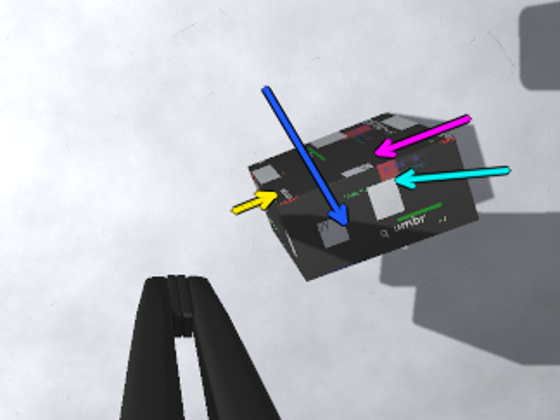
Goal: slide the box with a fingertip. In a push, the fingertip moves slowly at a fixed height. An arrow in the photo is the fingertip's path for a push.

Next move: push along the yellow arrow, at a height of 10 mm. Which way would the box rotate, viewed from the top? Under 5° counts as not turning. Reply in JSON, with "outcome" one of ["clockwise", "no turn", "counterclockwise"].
{"outcome": "no turn"}
